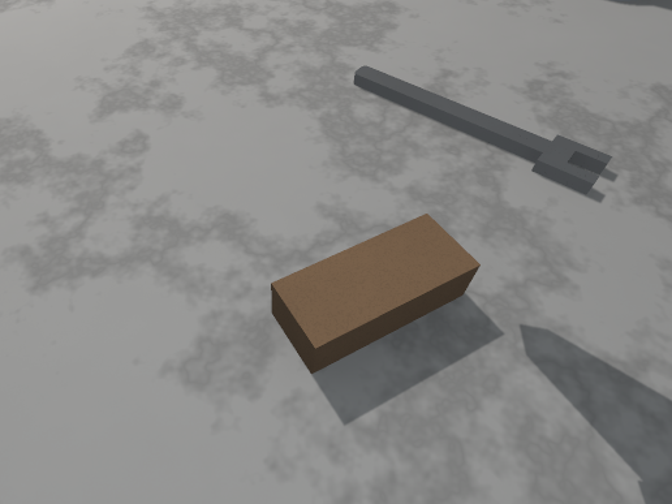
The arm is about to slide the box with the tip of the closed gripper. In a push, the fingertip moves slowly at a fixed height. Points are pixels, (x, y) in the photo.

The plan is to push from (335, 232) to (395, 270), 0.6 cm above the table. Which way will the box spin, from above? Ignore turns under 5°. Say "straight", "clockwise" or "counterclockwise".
clockwise
